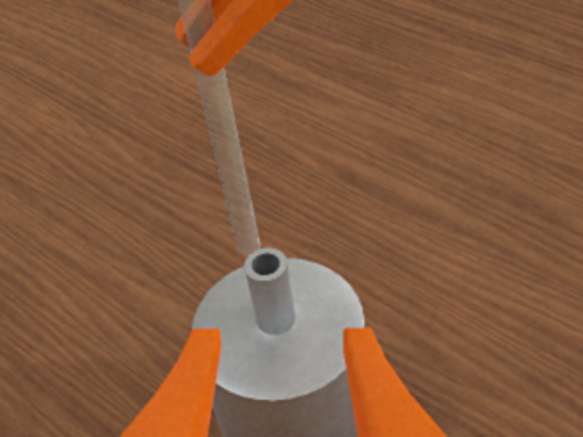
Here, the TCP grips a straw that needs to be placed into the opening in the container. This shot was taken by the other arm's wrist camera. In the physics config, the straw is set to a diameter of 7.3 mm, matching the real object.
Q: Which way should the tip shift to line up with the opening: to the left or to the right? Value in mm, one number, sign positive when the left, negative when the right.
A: -4.2
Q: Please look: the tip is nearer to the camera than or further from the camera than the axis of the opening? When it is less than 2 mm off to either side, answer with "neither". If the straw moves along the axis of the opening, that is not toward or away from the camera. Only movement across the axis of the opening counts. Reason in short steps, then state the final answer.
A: Tip at (248, 246), opening at (265, 264)
Gap along the axis ≈ 18.0 mm
Pushed straight in, it lands at (256, 282)
Its miss has a component of 16.4 px nearer to the camera
Scale that way ≈ 2.31 px/mm
Offset = 16.4 / 2.31 = 7.1 mm
Answer: nearer
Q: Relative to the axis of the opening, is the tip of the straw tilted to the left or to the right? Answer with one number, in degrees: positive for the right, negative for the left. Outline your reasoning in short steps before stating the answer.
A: Tip at (248, 246)
50 mm back along its center line: (221, 122)
If it were straight, that would be at (223, 123)
The difference has a component of 1.6 px to the left
At about 3.77 px/mm, that's 1.6 / 3.77 = 0.4 mm
Its back end leans asin(0.4 / 50) = 0° that way
Answer: 0
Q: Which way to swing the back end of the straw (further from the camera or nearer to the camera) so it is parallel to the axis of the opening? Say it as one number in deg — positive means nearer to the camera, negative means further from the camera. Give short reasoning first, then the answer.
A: If it were straight, the straw would be seen about 42° from end-on
It's seen about 43° from end-on
Its back end leans 43 - 42 = 1° further from the camera, so its tip points nearer to the camera
Answer: 1
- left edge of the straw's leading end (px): (237, 249)
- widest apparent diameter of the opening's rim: 29 px
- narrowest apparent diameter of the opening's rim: 22 px
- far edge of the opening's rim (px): (263, 253)
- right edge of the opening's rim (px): (279, 261)
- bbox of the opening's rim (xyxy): [251, 253, 280, 275]
